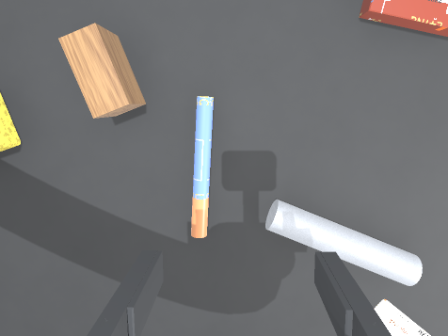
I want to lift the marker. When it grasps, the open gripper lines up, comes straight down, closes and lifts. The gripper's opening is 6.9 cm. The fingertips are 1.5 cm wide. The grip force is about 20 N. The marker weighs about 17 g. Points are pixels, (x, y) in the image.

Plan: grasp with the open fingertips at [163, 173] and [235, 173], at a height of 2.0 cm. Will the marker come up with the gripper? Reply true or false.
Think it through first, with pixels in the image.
Way in: clear.
Between the pads: nothing. They close 0.4 cm short of it.
Answer: false
